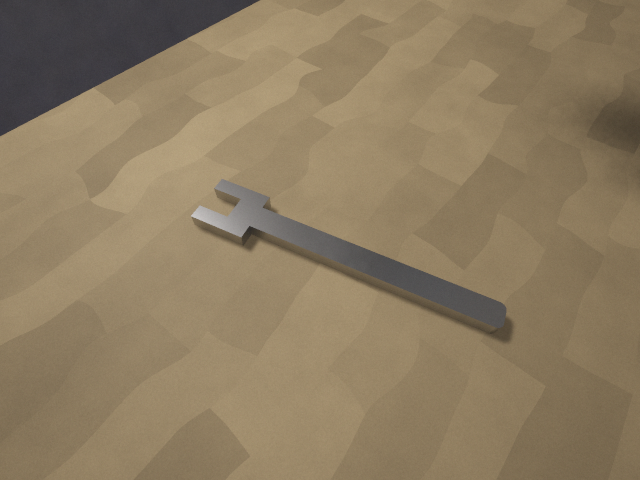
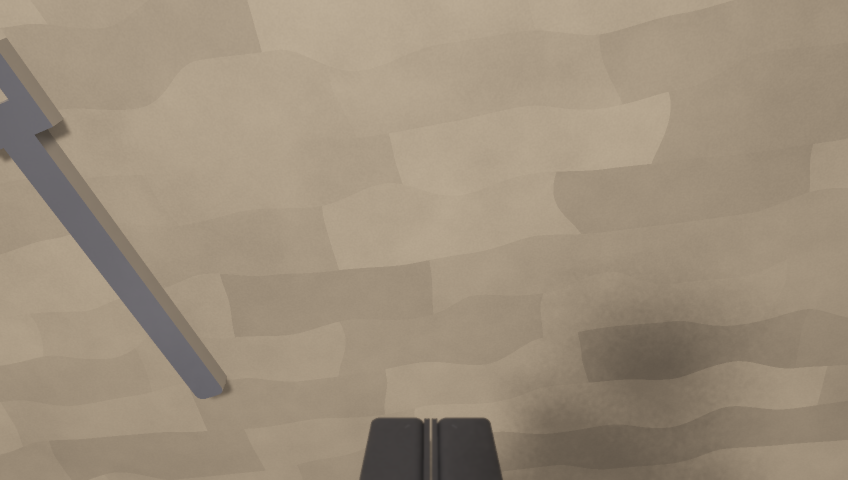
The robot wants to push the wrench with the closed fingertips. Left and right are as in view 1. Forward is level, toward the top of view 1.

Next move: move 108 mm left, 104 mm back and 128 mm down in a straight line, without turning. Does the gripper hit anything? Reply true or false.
false
